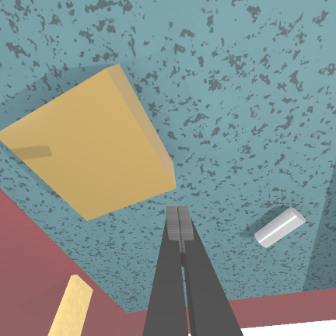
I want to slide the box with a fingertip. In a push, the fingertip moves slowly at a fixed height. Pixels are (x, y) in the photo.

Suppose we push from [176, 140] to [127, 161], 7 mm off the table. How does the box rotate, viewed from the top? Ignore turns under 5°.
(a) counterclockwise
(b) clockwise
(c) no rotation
b
